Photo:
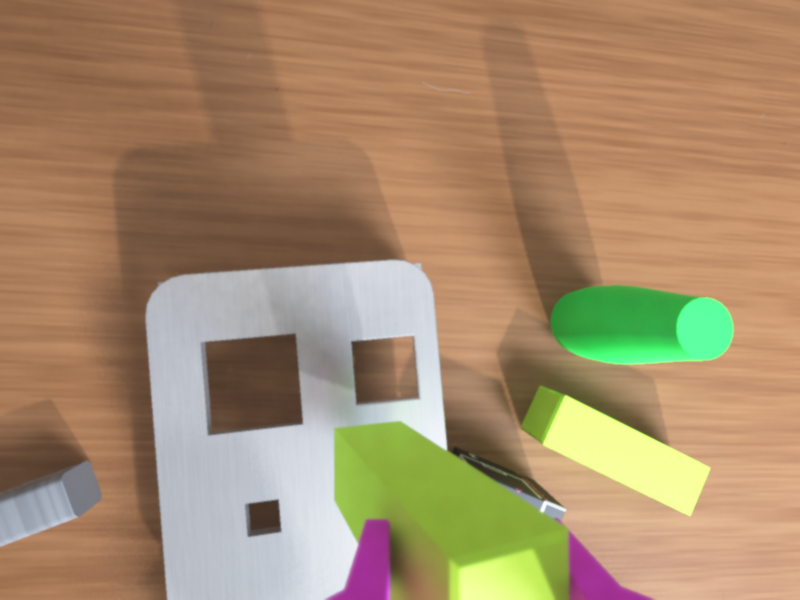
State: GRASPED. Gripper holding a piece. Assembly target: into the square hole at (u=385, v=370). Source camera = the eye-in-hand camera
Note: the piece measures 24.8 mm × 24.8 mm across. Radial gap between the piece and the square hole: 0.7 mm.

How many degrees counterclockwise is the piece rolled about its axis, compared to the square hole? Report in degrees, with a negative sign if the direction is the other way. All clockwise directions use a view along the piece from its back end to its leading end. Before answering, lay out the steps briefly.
Across its leading end, its midline runs from (336, 462) to (396, 454)
Matched to the square hole, that would run from (336, 465) to (396, 451)
So it's rolled about 5° clockwise
Answer: -5

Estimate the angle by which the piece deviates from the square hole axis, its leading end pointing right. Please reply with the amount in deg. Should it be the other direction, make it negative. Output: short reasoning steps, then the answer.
Leading end at (367, 458)
50 mm back along its center line: (428, 523)
If it were straight, that would be at (376, 532)
The difference has a component of 53.0 px right
At about 4.08 px/mm, that's 53.0 / 4.08 = 13.0 mm
Its back end leans asin(13.0 / 50) = 15° that way, so its leading end points left
Answer: -15

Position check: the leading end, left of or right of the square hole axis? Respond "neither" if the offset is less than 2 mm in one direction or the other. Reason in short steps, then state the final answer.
Leading end at (367, 458), square hole at (385, 370)
Gap along the axis ≈ 20.8 mm
Pushed straight in, it lands at (365, 440)
Its miss has a component of 20.1 px left
Scale that way ≈ 2.43 px/mm
Offset = 20.1 / 2.43 = 8.3 mm
Answer: Left

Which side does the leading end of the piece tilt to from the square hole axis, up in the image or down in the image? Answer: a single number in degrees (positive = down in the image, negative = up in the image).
0

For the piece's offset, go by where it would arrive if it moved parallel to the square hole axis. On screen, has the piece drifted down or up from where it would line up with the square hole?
Down

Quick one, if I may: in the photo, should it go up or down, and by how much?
Up, 28.5 mm

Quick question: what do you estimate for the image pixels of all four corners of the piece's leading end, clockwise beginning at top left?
(336, 430), (396, 423), (396, 484), (336, 495)

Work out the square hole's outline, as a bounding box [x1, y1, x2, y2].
[350, 335, 419, 405]

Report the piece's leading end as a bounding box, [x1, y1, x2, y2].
[336, 423, 396, 495]

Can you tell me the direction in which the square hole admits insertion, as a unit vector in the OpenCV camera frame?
[-0.12, 0.02, 0.99]

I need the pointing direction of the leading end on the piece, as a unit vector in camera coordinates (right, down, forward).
[-0.37, 0.03, 0.93]

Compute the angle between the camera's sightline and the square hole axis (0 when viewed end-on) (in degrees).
10 degrees

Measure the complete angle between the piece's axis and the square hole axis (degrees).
15 degrees
